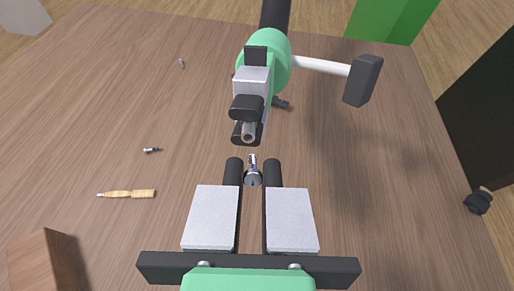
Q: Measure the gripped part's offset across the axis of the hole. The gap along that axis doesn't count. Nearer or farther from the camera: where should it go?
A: nearer
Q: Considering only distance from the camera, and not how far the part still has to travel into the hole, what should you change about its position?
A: Move it closer to the camera
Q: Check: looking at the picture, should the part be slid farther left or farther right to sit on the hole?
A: Farther left
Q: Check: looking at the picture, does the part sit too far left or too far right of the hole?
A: Too far right
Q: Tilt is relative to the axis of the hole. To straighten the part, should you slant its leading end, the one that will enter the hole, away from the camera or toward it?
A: toward
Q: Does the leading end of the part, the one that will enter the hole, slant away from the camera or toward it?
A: away
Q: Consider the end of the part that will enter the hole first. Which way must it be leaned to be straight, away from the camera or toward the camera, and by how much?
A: Toward the camera, 11°
